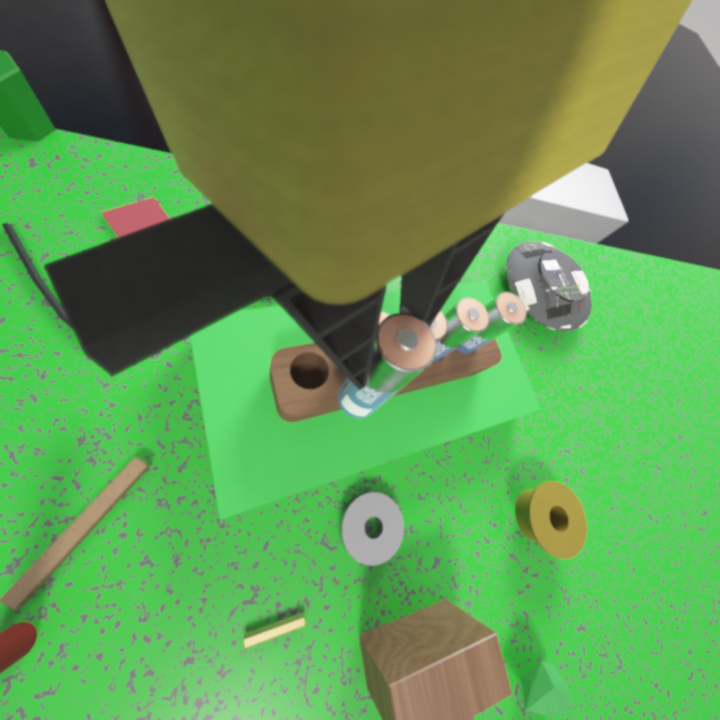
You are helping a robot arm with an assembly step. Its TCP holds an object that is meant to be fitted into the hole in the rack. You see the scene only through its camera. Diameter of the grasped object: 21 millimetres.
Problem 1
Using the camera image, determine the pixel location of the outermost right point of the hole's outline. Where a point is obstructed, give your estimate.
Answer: (329, 372)
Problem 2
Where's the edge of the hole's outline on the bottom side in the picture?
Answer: (308, 389)
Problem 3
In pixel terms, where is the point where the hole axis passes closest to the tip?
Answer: (315, 357)
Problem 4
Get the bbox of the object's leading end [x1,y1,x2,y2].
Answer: [337, 378, 377, 418]
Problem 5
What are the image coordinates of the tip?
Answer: (357, 398)
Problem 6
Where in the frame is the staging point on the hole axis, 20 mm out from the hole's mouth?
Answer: (314, 359)
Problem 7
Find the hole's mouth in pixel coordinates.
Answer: (309, 370)
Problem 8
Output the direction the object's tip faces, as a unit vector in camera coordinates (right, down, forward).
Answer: [-0.25, 0.38, 0.89]
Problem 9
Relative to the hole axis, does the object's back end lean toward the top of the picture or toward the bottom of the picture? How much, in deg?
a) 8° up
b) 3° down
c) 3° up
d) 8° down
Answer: c
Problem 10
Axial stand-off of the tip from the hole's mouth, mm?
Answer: 23.1 mm
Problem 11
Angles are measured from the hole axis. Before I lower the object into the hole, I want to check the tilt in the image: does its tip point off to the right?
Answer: Yes
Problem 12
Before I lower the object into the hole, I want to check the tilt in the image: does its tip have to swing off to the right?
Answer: No
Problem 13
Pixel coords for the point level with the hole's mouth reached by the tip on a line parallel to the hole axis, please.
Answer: (347, 406)
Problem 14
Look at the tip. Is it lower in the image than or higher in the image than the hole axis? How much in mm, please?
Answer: lower, 19.8 mm
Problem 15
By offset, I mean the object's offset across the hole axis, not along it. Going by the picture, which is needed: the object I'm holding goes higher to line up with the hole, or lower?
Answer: higher
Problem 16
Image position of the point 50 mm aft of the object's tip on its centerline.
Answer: (388, 363)
